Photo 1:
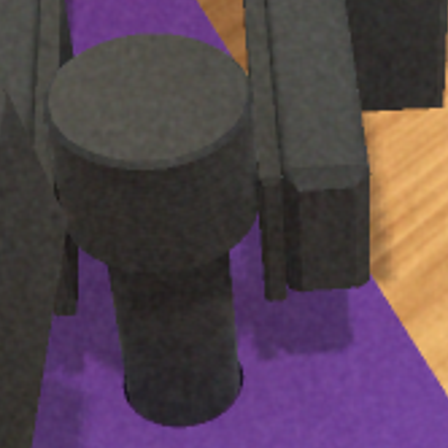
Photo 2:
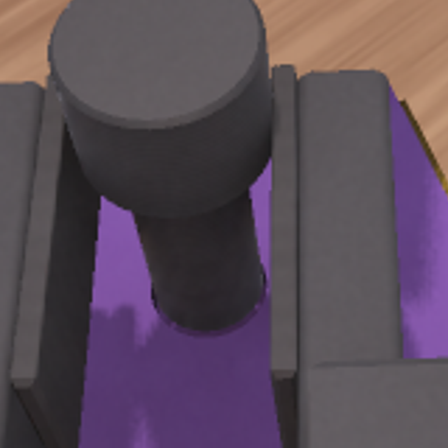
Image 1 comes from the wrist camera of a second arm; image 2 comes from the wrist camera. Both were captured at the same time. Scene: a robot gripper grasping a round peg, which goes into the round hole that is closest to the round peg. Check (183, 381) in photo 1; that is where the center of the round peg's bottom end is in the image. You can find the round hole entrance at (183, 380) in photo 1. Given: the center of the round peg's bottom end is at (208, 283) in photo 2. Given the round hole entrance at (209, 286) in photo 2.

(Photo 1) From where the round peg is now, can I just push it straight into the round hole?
Yes. It's lined up and straight, so guide it straight in.
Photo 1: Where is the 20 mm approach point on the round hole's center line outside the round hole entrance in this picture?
(166, 238)
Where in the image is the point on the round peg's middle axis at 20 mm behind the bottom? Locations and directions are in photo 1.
(166, 239)
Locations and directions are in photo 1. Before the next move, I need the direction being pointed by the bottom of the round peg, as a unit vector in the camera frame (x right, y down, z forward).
[-0.08, 0.68, 0.73]
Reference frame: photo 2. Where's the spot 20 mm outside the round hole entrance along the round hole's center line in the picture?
(184, 170)
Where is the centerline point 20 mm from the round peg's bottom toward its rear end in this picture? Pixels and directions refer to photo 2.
(183, 167)
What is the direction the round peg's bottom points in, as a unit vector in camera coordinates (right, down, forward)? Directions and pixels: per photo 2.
[0.02, 0.55, 0.84]
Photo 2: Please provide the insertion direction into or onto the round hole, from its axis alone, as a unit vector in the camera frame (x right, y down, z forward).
[0.02, 0.55, 0.84]
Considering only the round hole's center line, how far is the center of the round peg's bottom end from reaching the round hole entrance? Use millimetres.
0.2 mm
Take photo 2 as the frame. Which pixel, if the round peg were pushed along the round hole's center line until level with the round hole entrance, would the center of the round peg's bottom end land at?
(209, 284)
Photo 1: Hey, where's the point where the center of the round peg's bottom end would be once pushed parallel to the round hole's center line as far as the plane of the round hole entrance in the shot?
(183, 382)
